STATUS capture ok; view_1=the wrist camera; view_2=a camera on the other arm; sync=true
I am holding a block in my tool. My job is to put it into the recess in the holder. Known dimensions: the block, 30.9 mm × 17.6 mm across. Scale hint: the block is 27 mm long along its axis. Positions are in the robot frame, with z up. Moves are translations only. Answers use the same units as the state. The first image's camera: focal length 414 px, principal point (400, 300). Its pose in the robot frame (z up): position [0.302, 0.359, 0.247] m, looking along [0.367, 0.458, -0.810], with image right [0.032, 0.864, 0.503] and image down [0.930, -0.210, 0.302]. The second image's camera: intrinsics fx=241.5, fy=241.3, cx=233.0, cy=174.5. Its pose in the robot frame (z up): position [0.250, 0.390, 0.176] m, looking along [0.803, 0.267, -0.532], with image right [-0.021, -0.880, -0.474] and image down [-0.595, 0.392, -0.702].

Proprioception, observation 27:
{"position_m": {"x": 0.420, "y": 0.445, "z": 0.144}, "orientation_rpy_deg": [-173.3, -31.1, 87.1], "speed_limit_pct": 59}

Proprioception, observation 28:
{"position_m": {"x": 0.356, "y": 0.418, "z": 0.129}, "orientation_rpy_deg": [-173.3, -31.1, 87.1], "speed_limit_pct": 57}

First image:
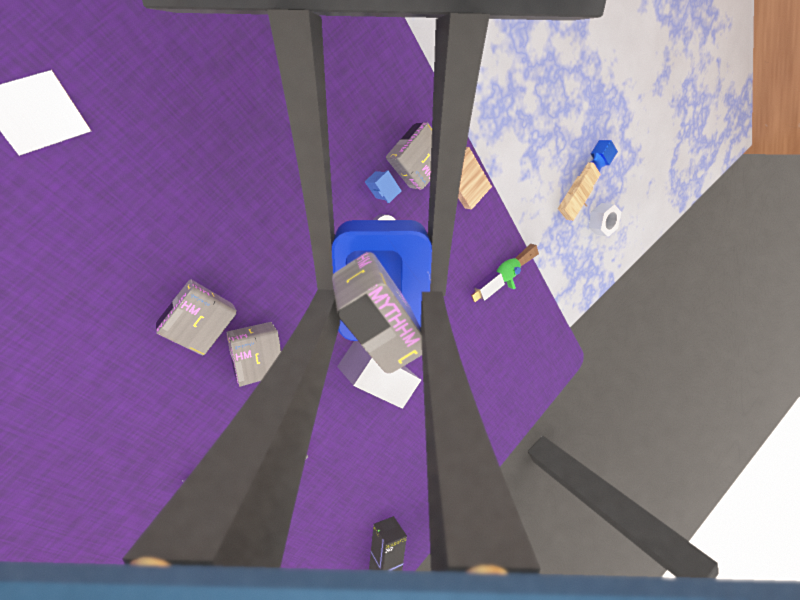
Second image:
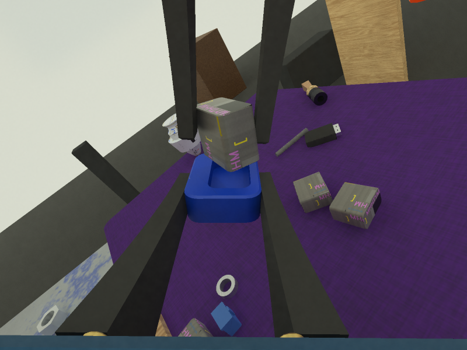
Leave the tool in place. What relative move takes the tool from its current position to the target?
{"x": 0.000, "y": 0.000, "z": 0.000}
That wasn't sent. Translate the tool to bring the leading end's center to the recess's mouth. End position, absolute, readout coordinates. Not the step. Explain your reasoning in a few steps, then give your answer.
Now at {"x": 0.356, "y": 0.418, "z": 0.129}
Move by {"x": 0.003, "y": 0.005, "z": -0.010}
x: 0.356 + 0.003 = 0.359
y: 0.418 + 0.005 = 0.423
z: 0.129 - 0.010 = 0.119
Final answer: {"x": 0.359, "y": 0.423, "z": 0.119}
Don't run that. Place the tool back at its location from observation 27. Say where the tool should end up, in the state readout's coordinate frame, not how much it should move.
{"x": 0.420, "y": 0.445, "z": 0.144}
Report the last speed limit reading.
57%
